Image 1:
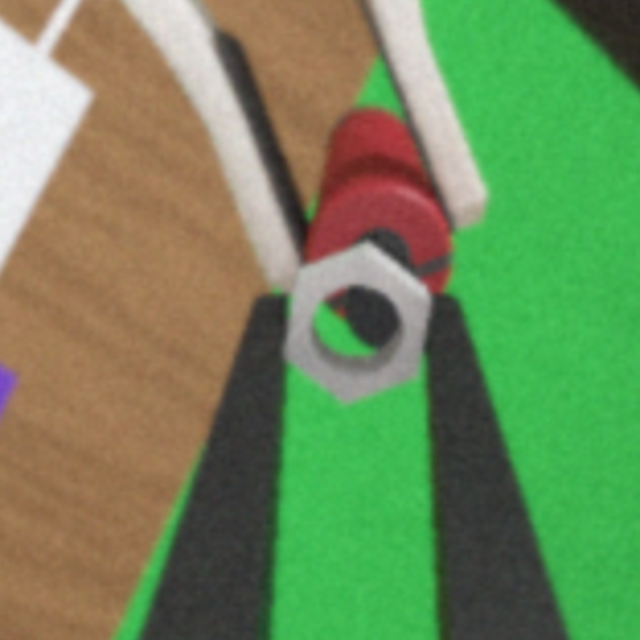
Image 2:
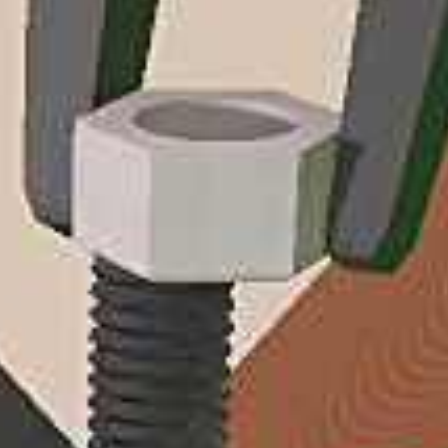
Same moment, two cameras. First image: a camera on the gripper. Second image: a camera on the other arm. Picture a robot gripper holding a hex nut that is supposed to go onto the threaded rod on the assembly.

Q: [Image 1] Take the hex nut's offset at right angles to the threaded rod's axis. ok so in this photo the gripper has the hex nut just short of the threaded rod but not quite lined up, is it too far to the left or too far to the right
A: too far to the left
